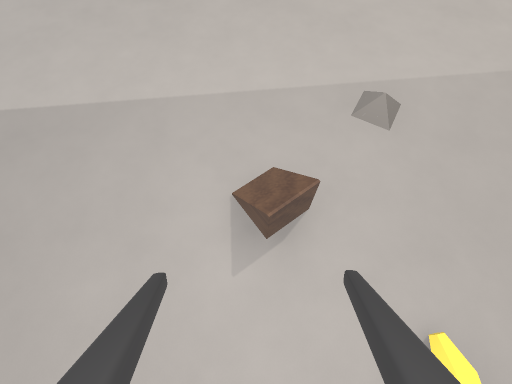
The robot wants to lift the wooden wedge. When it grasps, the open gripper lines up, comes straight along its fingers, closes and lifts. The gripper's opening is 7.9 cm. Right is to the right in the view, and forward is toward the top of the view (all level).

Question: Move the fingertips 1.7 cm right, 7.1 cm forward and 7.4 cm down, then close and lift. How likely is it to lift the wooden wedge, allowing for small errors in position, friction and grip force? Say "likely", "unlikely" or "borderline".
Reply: borderline

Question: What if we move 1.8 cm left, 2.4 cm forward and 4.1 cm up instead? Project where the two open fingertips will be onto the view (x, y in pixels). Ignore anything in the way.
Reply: (93, 187) and (315, 185)

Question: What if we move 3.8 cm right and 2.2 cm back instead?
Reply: (251, 335) and (444, 333)

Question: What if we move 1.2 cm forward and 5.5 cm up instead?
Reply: (117, 200) and (391, 196)

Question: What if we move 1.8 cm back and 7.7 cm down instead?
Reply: (196, 327) and (315, 325)

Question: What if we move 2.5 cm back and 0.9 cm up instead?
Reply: (149, 343) and (360, 340)

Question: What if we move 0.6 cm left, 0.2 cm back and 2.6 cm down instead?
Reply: (169, 291) and (319, 289)

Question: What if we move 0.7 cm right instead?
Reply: (182, 278) and (359, 276)

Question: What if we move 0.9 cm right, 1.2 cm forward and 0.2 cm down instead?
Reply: (191, 254) and (358, 252)
